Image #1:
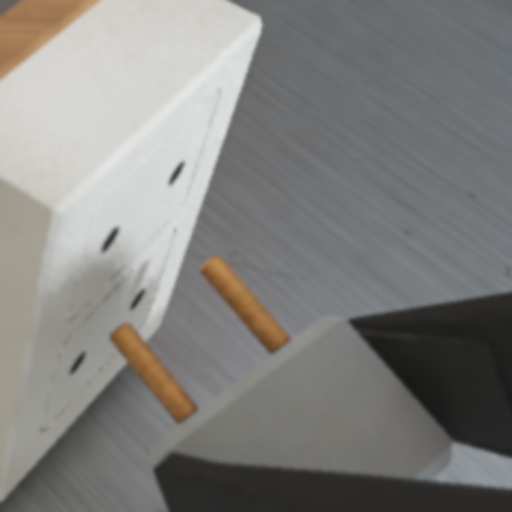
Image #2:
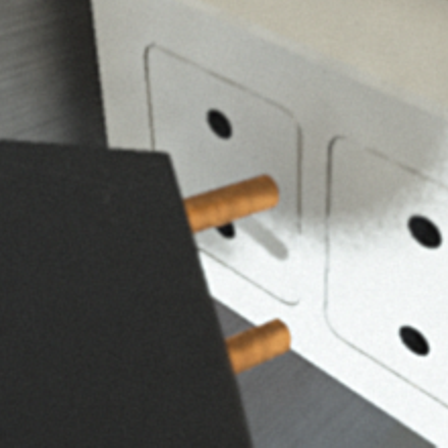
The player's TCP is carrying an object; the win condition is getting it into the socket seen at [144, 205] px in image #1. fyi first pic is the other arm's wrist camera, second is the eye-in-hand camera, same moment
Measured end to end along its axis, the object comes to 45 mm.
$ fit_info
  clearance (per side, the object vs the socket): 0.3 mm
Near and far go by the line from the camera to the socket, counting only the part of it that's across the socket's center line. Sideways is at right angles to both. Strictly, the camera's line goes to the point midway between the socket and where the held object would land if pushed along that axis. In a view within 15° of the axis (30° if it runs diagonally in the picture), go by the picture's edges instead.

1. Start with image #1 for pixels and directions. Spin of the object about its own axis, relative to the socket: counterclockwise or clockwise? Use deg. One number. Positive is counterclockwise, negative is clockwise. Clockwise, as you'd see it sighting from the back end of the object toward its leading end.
21
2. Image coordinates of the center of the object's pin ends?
(163,295)
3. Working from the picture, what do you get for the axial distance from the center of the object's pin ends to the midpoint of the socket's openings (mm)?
7 mm
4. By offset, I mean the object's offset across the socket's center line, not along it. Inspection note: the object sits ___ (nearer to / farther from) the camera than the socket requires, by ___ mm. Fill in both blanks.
Farther from, 13 mm
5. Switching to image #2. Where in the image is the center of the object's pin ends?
(278,261)
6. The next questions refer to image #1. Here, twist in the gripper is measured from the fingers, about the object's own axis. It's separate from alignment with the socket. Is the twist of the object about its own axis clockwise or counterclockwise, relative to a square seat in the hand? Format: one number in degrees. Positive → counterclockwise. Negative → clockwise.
21
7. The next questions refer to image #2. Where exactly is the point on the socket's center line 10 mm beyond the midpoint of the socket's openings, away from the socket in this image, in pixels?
(375,341)
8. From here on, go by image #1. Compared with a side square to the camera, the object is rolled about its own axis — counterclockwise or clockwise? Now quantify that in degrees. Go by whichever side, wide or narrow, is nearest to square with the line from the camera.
Clockwise, 15°
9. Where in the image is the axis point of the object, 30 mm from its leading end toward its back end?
(287,445)
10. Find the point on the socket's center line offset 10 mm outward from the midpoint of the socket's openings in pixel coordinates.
(199,238)
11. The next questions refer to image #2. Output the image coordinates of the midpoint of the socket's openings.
(419,288)
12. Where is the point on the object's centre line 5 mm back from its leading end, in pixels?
(246,273)
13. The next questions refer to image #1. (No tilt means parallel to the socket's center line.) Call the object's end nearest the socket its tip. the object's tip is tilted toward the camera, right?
yes
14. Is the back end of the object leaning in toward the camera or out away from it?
away
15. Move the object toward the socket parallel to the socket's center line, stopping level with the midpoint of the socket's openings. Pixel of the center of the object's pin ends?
(126,271)
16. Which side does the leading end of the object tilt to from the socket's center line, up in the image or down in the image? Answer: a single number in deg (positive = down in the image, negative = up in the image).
-19
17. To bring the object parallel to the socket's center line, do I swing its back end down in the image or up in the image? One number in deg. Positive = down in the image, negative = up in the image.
-19
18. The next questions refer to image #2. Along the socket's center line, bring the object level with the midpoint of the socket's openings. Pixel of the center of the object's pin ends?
(311,229)
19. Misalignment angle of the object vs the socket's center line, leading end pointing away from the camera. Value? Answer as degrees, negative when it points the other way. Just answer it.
3
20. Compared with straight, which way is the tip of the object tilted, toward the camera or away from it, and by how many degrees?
Away from the camera, 3°
